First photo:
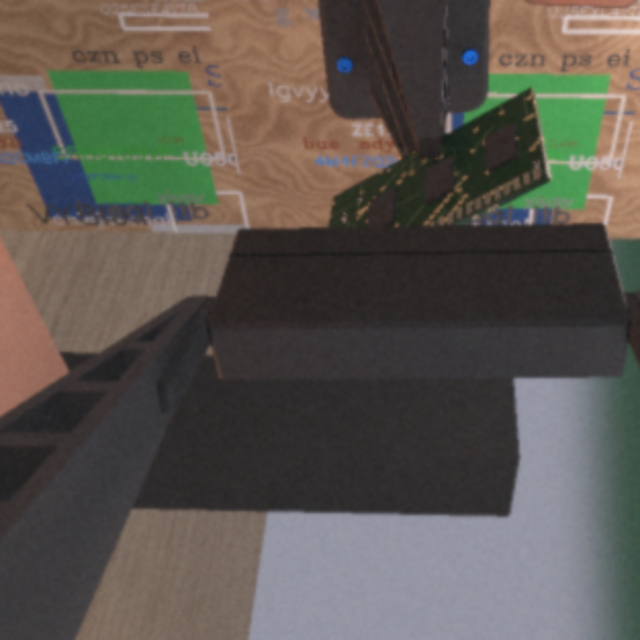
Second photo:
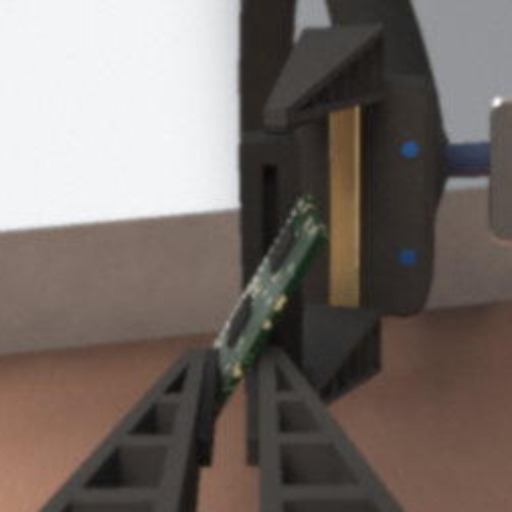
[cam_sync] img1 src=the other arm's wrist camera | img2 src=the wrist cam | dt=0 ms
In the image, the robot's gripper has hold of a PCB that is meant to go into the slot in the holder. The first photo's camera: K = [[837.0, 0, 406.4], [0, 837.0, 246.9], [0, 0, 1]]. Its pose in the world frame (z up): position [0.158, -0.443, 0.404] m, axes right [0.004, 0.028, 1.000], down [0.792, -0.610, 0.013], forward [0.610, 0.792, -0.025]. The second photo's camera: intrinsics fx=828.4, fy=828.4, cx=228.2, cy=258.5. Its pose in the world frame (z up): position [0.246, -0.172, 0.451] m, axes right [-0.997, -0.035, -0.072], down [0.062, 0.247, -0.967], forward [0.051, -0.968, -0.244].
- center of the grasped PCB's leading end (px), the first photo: [427, 240]
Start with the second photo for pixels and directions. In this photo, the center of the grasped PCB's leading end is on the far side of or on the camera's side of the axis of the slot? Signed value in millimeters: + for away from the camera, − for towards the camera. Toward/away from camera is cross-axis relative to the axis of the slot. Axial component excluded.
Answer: -0.6
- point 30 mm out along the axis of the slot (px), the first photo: [423, 160]
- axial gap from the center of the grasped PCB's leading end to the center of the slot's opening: 12.3 mm
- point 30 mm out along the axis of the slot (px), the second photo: [275, 349]
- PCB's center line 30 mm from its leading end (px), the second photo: [233, 373]
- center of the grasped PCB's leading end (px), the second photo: [238, 312]
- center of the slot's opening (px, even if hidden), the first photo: [420, 253]
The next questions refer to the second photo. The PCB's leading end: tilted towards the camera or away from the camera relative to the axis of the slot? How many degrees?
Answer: 0 degrees
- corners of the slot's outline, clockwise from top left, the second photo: [262, 166], [276, 165], [281, 417], [268, 418]
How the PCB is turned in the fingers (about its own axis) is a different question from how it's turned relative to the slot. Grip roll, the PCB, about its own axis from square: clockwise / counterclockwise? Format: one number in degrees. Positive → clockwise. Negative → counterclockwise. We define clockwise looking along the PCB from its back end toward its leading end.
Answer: 31
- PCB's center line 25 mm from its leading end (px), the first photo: [428, 168]
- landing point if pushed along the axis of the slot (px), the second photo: [239, 293]
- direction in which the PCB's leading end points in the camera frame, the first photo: [-0.03, 0.61, -0.79]
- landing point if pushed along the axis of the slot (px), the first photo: [426, 282]
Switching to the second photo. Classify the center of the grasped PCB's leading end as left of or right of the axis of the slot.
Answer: left
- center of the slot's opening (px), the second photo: [272, 296]
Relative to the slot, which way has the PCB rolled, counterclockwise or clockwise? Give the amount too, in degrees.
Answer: clockwise, 31 degrees
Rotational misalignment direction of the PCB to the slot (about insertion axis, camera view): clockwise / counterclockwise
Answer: clockwise
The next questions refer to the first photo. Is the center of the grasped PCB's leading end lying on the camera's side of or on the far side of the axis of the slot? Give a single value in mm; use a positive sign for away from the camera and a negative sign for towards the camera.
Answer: 6.4
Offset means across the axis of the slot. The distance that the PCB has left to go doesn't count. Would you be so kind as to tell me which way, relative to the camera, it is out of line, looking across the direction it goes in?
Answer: Away from the camera
